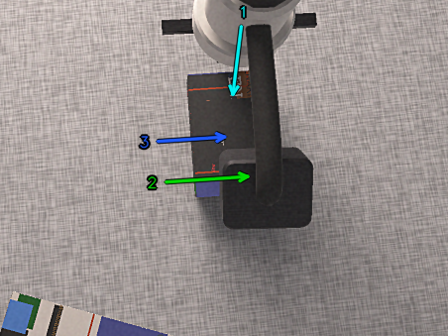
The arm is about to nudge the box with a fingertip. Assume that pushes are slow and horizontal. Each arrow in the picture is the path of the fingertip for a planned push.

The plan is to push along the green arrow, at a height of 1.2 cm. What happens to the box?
It slides, and turns counterclockwise by about 40° (seen from above).
